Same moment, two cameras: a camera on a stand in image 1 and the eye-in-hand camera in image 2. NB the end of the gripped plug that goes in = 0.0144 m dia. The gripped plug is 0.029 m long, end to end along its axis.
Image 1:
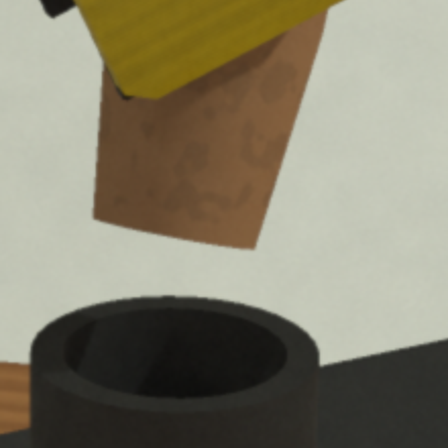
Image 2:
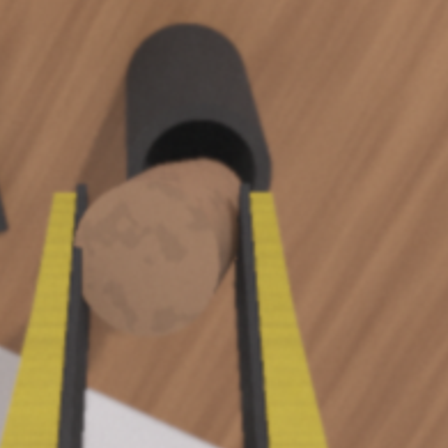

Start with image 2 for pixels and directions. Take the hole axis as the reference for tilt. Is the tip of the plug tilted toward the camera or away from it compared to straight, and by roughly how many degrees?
Away from the camera, 17°
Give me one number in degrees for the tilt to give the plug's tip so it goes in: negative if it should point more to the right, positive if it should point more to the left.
+13°
